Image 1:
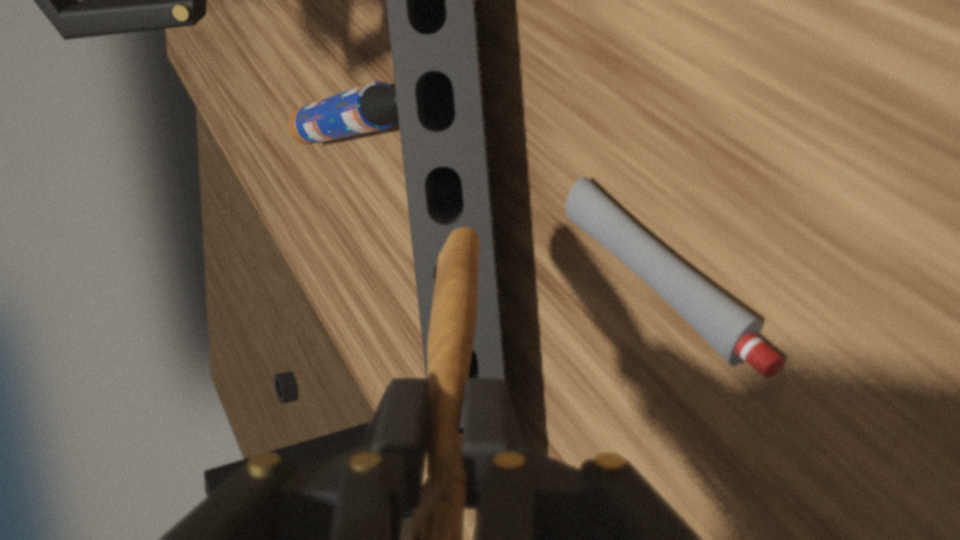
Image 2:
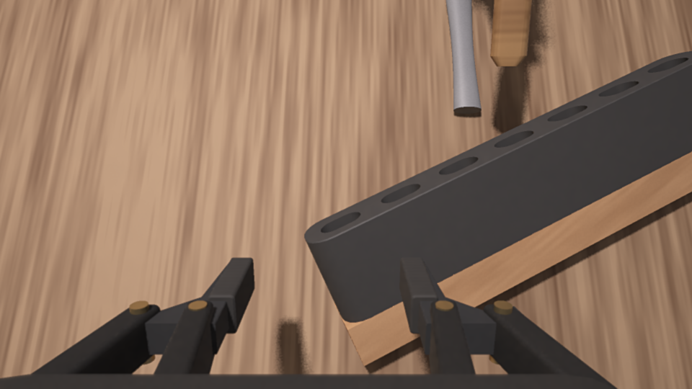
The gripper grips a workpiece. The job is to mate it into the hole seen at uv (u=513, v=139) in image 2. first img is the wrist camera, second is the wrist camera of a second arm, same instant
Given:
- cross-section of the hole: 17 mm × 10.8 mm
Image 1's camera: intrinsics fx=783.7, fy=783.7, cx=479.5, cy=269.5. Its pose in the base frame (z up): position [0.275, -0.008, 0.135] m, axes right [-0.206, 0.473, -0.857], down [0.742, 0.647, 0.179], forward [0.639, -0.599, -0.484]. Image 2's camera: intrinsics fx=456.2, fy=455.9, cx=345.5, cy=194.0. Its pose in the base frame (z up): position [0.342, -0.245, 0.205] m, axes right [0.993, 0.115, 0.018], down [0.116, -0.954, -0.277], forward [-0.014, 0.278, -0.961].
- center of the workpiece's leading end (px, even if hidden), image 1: [459, 242]
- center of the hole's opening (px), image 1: [444, 195]
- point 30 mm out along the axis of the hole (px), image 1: [438, 210]
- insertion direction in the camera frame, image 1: [0.00, -0.21, 0.98]
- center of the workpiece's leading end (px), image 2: [507, 66]
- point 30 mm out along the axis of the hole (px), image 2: [493, 69]
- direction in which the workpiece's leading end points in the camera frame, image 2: [0.01, 0.96, 0.26]
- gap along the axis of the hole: 28 mm
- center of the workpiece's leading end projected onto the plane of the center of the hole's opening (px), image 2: [525, 129]
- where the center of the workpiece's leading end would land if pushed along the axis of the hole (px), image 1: [462, 225]

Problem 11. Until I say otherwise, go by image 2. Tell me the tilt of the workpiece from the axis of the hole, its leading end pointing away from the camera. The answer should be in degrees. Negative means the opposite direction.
-8.9

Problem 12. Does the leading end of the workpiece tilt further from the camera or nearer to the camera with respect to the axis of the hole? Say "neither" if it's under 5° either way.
nearer

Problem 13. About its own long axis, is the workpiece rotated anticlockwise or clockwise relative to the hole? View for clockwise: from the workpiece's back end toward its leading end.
clockwise

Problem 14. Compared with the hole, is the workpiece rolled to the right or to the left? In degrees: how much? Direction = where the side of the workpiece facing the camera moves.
31.0° left

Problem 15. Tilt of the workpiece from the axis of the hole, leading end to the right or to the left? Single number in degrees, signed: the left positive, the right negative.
19.7

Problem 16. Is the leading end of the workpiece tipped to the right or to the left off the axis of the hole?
left

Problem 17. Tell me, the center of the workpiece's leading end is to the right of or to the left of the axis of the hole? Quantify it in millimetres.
5 mm right

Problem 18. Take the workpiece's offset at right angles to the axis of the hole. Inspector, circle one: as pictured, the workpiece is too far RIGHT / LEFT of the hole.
Right

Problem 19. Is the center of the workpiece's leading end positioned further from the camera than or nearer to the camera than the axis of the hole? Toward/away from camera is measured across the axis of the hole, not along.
further

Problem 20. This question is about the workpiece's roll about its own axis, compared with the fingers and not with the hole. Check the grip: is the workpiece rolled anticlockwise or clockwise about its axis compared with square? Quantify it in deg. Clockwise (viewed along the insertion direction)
25.8° clockwise
